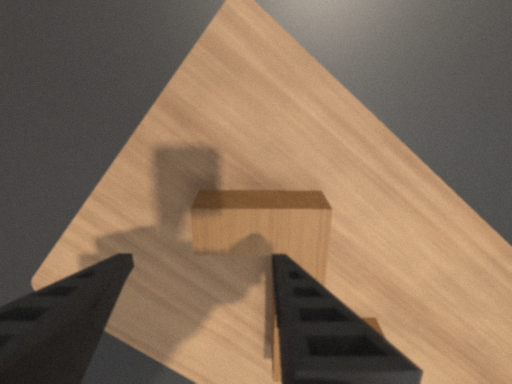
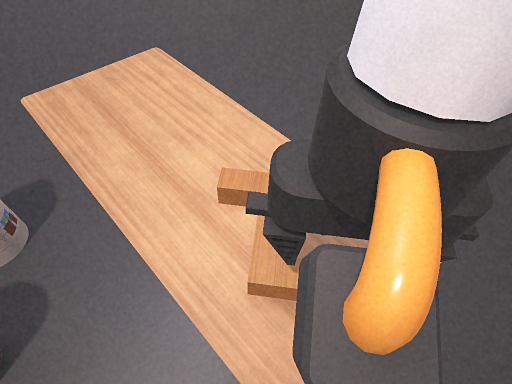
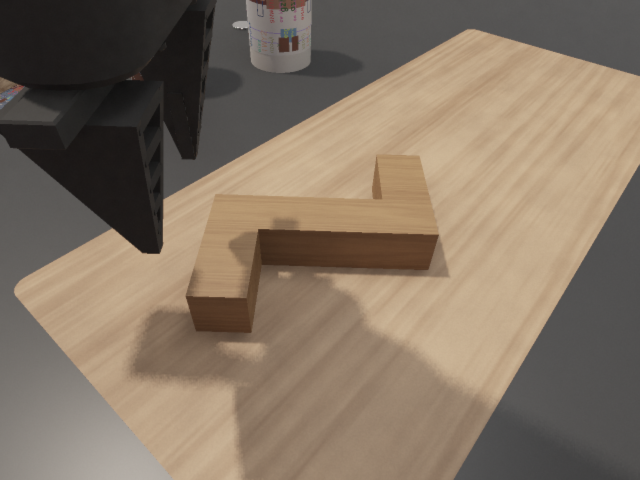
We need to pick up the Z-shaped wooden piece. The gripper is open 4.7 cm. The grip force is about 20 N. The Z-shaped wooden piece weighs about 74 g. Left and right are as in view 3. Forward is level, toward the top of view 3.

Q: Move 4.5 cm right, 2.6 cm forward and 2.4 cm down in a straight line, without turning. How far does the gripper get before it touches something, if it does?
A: All the way
